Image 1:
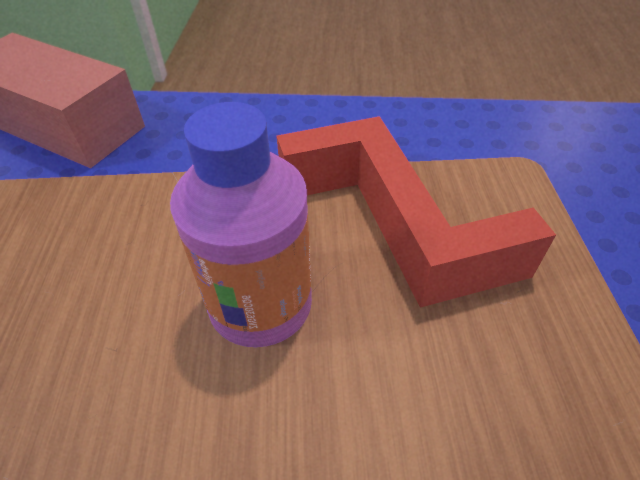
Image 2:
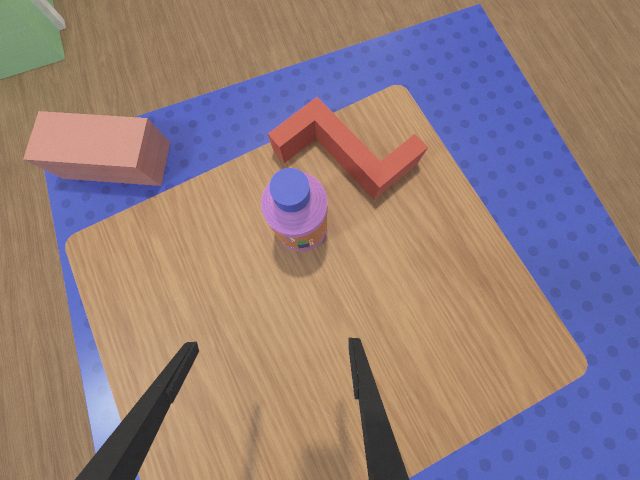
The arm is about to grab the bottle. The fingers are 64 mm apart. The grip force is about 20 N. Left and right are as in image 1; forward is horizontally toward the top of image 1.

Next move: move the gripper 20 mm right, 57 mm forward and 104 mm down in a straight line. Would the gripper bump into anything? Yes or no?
No
